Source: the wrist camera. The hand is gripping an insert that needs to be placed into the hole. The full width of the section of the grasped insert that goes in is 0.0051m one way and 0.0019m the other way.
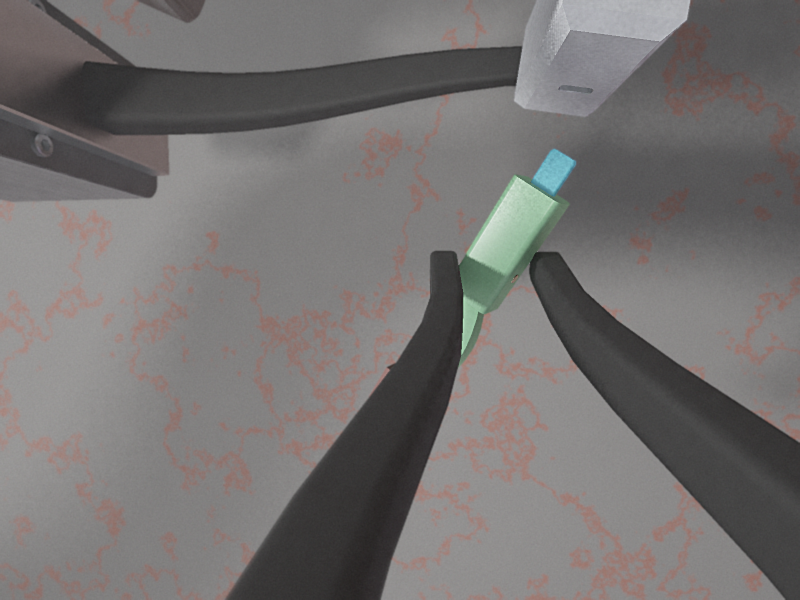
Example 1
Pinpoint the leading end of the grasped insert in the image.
(565, 154)
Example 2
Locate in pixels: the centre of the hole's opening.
(575, 89)
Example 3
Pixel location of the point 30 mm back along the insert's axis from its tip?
(477, 289)
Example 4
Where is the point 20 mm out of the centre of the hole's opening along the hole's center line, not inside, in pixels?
(556, 200)
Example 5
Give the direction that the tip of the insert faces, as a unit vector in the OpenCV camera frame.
[0.44, -0.78, -0.44]
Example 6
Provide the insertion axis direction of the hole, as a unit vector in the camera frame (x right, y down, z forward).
[0.15, -0.99, -0.05]
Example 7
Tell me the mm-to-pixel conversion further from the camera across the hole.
2.3
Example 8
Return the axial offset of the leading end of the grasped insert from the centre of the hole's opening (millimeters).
12.4 mm
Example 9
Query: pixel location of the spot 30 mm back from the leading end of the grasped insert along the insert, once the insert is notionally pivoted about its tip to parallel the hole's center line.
(536, 322)
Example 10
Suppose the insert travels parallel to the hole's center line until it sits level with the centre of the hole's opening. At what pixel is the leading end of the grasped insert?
(577, 83)
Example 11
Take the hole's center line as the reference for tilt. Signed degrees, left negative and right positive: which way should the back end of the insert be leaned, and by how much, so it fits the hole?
+24.6°
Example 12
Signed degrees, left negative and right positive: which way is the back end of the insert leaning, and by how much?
-24.6°
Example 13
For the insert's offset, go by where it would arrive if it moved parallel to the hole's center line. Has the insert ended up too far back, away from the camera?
No
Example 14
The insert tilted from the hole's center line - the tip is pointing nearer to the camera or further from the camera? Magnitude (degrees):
Nearer, 18.7°
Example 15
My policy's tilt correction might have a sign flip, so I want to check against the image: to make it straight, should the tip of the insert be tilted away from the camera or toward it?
The tip should be tilted away from the camera.
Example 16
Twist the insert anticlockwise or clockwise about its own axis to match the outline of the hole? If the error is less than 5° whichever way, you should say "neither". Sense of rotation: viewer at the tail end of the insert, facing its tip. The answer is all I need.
Clockwise
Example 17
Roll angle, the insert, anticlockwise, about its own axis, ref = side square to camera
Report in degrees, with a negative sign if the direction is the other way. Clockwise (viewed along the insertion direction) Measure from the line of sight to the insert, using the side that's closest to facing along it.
+15.5
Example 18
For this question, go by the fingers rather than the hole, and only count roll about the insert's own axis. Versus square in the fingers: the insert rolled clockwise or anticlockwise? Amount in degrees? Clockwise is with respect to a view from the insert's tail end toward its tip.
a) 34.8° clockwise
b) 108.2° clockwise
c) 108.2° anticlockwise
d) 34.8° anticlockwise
d
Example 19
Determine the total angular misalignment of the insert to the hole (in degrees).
30.5°
